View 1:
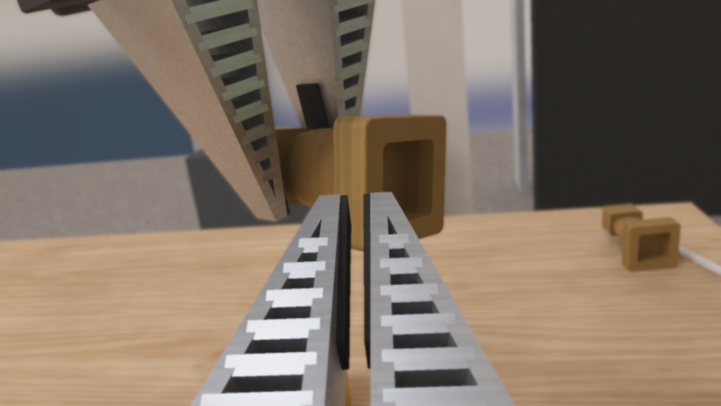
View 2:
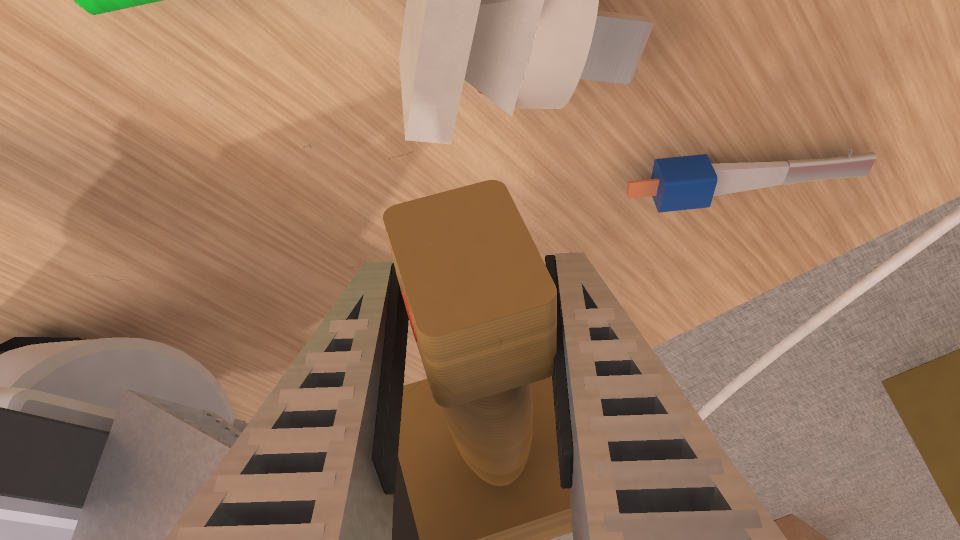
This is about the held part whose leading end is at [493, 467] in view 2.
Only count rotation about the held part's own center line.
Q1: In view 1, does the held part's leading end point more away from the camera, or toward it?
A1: toward

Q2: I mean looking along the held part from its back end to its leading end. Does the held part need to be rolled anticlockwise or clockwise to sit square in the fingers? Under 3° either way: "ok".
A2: clockwise

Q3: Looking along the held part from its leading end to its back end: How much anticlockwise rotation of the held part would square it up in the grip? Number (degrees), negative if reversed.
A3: 17
